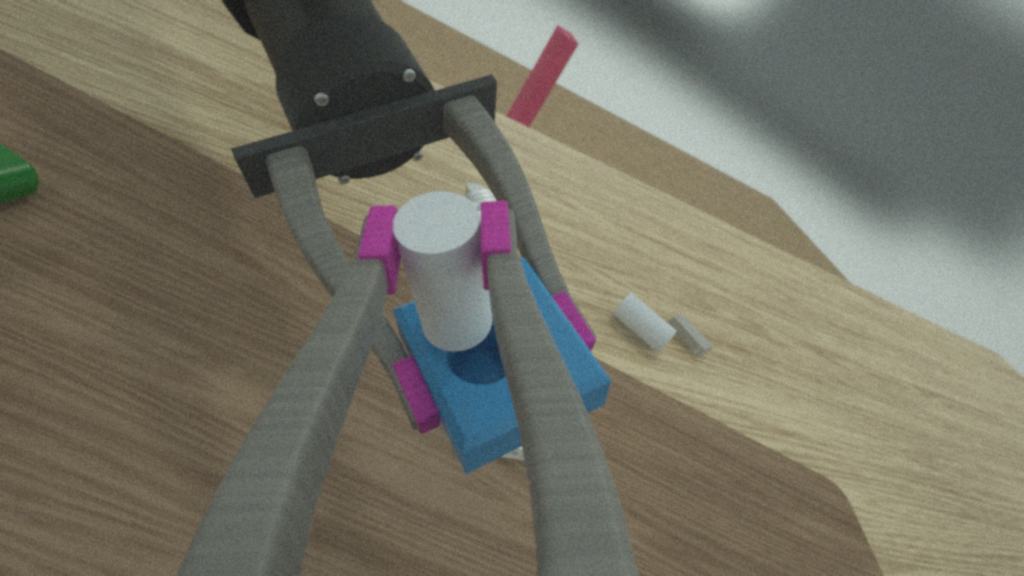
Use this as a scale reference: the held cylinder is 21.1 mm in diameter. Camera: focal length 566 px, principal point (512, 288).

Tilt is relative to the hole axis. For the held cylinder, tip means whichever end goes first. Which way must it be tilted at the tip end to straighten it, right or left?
left
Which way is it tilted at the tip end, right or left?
right
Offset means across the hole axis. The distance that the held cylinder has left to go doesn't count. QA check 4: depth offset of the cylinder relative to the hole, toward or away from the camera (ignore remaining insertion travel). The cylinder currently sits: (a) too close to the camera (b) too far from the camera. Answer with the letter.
b
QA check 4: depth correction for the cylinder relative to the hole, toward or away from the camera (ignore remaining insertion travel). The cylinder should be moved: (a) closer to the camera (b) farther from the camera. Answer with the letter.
a
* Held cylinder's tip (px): (457, 321)
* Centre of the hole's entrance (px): (481, 351)
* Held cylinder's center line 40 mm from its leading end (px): (438, 230)
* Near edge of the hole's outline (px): (485, 383)
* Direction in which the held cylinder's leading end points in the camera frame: [0.04, 0.61, 0.79]
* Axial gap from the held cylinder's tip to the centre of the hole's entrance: 3 mm
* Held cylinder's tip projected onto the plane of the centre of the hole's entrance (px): (458, 327)
